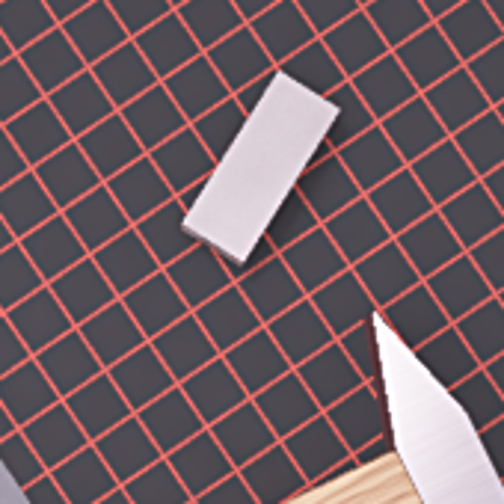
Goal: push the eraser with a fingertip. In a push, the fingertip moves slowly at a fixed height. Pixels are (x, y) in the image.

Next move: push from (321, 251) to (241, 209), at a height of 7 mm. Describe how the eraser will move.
It slides, and turns clockwise by about 40° (seen from above).
